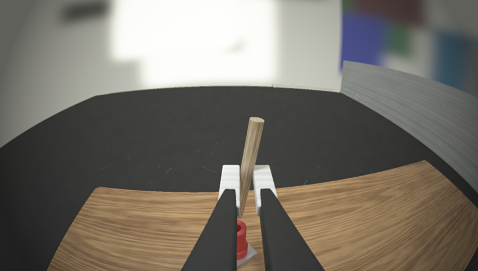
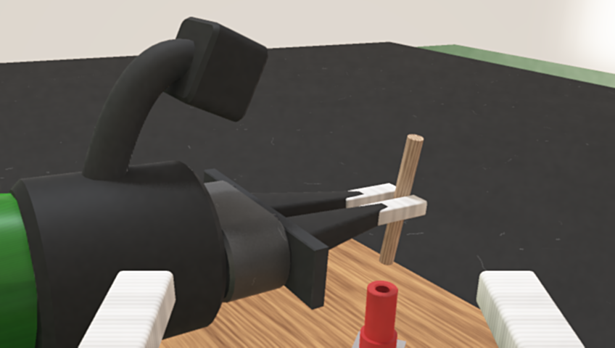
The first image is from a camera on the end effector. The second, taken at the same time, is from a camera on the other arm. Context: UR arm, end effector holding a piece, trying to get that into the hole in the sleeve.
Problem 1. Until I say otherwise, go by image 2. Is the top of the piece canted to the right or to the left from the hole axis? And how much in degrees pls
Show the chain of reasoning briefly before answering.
Leading end at (386, 261)
50 mm back along its center line: (407, 173)
If it were straight, that would be at (394, 168)
The difference has a component of 13.2 px to the right
At about 2.14 px/mm, that's 13.2 / 2.14 = 6.2 mm
Its top leans asin(6.2 / 50) = 7° that way, so its leading end points to the left
Final answer: Right, 7°
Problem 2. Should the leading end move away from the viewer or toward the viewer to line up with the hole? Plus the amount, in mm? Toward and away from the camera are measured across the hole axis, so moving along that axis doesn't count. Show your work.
Image 2: leading end at (386, 261), hole at (382, 288)
Image 1: leading end at (237, 214), hole at (236, 227)
Let g be the gap along the axis, d the offset away from image 2's camera, and s the offset to the right in image 2
s ≈ 0.6 mm
In image 2 it looks 13.6 mm out along the axis: 0.86 g + 0.52 d = 13.6
In image 1 it looks 1.3 mm across the axis (right is positive): -0.71 d + 0.71 s = 1.3
Solving: g = 16.6 mm, d = -1.2 mm
Final answer: Away, 1.2 mm
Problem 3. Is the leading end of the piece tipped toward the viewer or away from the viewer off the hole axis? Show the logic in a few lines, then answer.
Leading end at (386, 261)
50 mm back along its center line: (407, 173)
If it were straight, that would be at (394, 168)
The difference has a component of 2.8 px toward the viewer
At about 0.71 px/mm, that's 2.8 / 0.71 = 3.9 mm
Its top leans asin(3.9 / 50) = 4° that way, so its leading end points away from the viewer
Final answer: Away
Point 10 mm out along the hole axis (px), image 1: (235, 219)
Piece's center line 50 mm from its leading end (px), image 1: (250, 152)
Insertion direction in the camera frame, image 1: [0.00, 0.90, 0.43]
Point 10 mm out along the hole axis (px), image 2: (384, 271)
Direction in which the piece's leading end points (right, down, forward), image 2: [-0.13, 0.89, 0.44]
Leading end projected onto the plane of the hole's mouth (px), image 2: (383, 289)
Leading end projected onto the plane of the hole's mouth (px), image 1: (237, 227)
